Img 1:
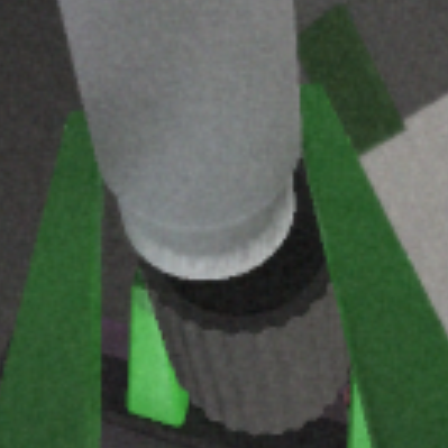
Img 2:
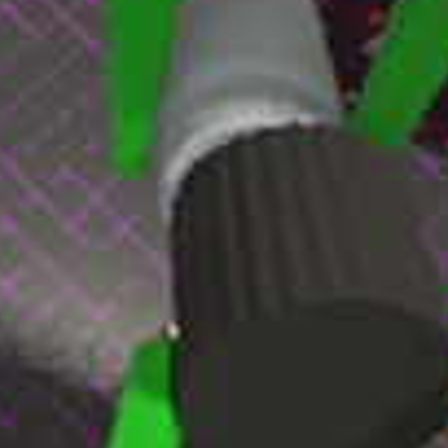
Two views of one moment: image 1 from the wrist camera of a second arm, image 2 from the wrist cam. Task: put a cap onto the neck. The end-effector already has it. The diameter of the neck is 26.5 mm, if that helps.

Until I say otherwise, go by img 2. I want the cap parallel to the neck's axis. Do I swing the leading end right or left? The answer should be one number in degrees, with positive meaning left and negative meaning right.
-1
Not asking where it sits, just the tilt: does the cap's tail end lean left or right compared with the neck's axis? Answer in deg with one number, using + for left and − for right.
-1
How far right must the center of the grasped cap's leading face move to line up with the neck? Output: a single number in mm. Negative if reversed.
-4.5
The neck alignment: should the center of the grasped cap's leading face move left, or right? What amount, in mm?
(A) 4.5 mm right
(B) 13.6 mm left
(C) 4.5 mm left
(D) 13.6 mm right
C
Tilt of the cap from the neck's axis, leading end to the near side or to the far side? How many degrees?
Near side, 4°
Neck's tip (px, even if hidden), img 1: x=207, y=201
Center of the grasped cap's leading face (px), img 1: x=238, y=227
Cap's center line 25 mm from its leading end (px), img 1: x=255, y=316
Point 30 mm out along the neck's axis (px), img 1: x=225, y=320
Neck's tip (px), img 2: x=254, y=200
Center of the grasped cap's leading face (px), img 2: x=289, y=216
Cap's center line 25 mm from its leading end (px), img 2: x=318, y=370
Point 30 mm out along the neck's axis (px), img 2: x=273, y=370
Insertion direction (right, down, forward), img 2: [-0.05, -0.50, 0.86]
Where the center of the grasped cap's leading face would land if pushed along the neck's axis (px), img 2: x=286, y=195
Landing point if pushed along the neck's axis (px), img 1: x=235, y=207
